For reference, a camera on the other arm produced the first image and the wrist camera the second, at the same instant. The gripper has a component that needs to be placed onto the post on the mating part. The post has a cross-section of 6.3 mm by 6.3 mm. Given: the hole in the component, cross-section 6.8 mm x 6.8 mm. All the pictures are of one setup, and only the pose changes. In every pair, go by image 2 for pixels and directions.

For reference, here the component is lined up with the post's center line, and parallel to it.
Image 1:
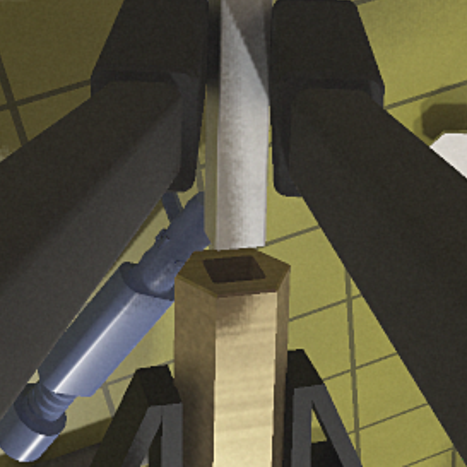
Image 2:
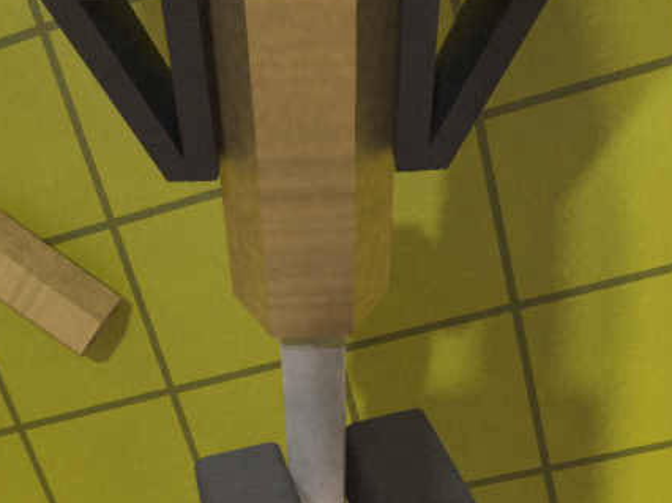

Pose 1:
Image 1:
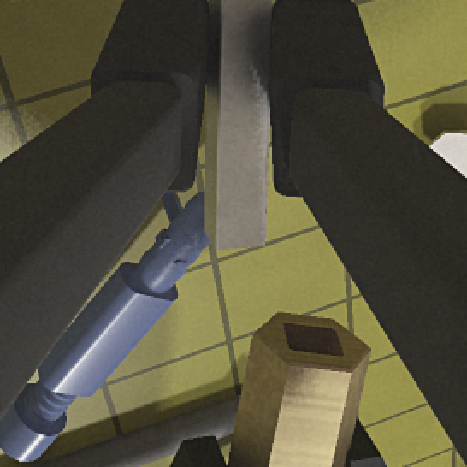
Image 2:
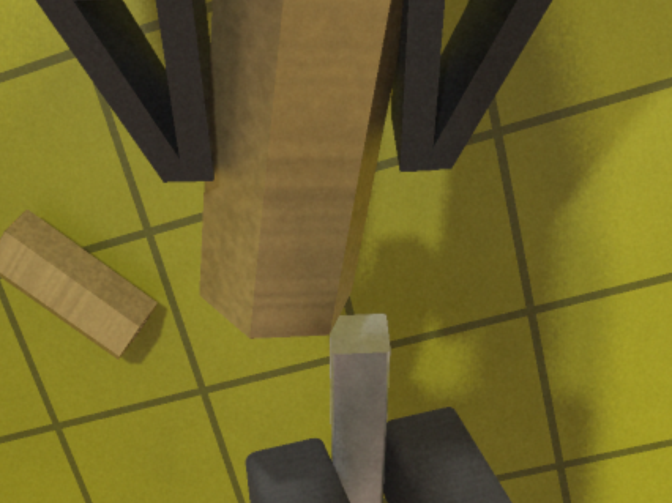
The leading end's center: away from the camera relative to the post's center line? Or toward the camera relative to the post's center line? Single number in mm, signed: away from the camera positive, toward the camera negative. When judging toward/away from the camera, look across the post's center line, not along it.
-6.9
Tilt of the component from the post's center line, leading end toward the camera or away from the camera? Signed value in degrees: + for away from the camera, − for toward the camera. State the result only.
-1.0
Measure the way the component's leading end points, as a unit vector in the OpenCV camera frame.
[-0.11, 0.67, 0.74]
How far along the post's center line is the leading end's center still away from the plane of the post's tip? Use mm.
11.1 mm

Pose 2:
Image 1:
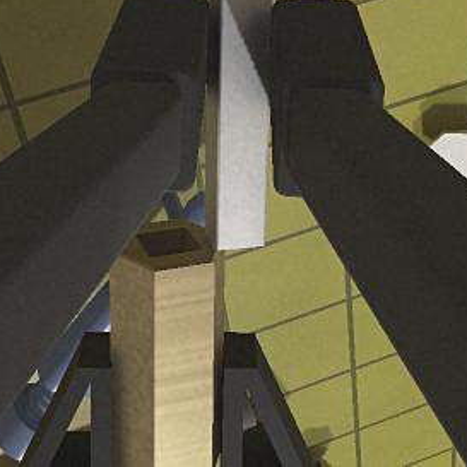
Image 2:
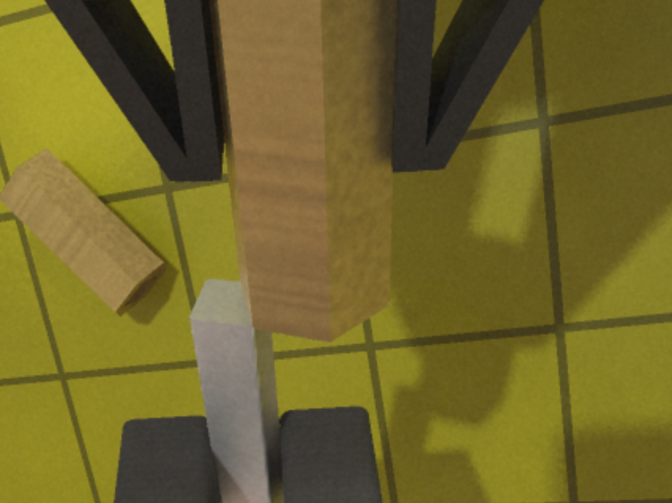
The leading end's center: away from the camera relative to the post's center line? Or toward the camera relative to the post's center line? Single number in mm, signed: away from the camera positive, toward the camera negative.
-0.8
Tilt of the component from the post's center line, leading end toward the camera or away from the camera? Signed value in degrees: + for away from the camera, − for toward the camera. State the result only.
-1.1
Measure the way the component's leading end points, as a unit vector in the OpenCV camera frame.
[0.06, 0.68, 0.73]
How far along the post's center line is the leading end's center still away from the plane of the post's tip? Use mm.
0.5 mm

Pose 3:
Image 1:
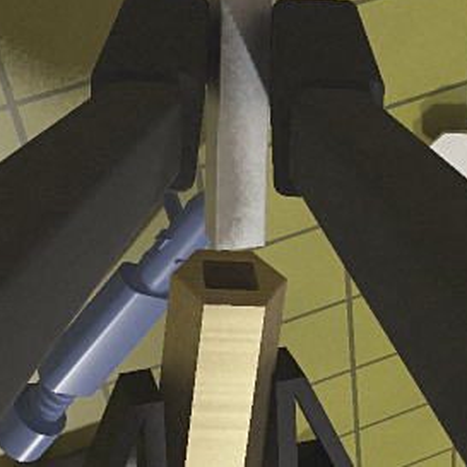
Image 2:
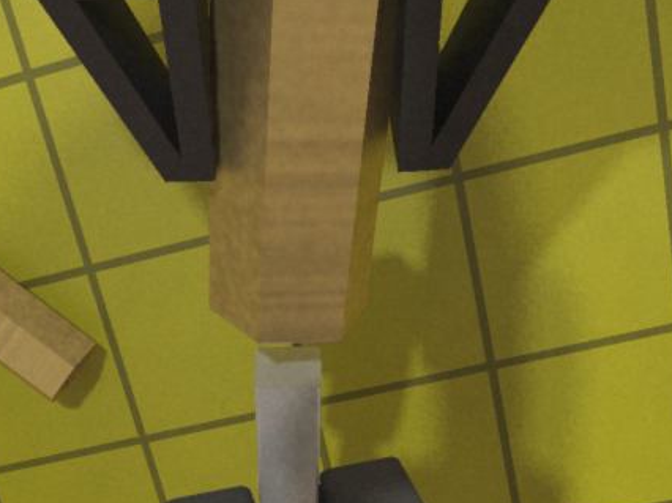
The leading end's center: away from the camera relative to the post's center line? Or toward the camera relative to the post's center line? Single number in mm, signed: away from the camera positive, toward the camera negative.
1.5
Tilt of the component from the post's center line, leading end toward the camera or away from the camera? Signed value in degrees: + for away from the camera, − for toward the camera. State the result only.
-5.9
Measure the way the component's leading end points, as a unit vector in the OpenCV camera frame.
[-0.06, 0.78, 0.63]
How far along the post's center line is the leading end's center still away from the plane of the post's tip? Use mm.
5.7 mm

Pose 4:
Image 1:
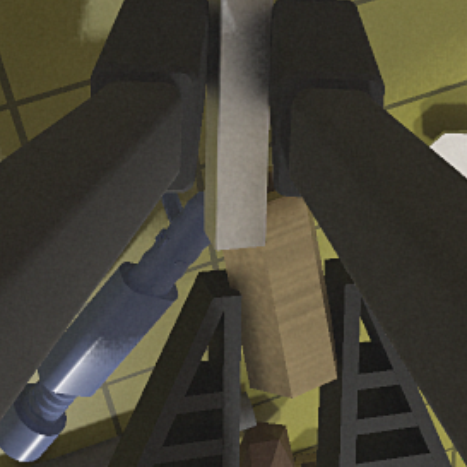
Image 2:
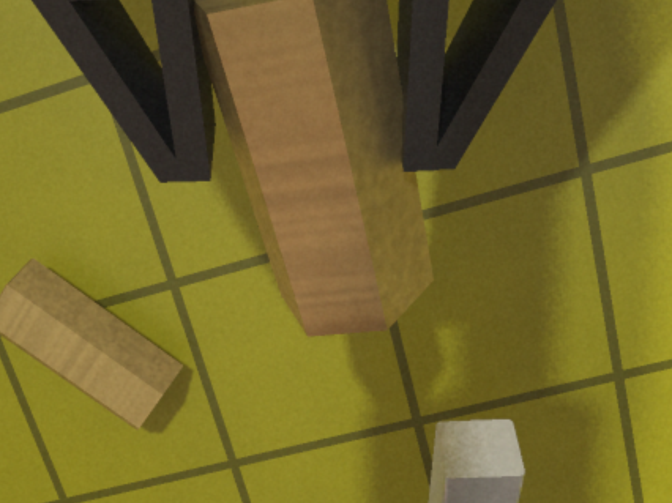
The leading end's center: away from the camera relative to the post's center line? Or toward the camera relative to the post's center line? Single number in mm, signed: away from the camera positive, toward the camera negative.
18.3
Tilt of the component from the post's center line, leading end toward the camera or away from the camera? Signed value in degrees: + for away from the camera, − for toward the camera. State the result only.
2.7
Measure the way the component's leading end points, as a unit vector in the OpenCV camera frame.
[0.25, 0.64, 0.72]
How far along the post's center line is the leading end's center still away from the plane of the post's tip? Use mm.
1.5 mm
